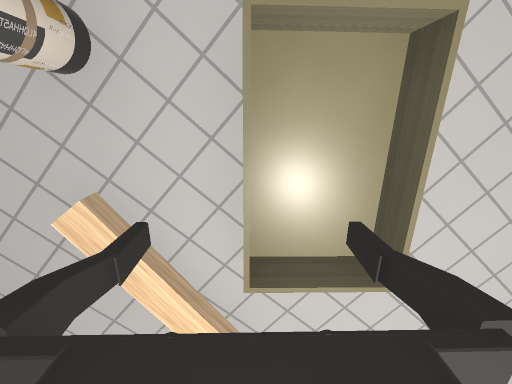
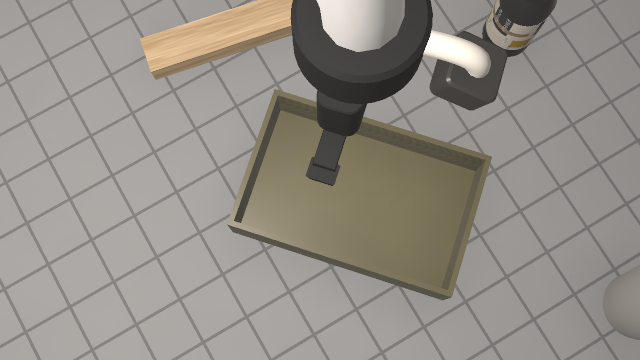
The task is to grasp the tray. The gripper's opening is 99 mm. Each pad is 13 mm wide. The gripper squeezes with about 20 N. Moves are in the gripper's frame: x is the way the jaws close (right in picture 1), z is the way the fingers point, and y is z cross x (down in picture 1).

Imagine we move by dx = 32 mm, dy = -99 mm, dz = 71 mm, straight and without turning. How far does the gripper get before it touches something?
About 114 mm

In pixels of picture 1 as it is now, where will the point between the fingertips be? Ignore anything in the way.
[298, 46]

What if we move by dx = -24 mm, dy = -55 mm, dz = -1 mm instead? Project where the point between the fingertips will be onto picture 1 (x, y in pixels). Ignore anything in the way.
[191, 119]

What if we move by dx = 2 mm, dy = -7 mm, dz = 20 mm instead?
[252, 205]
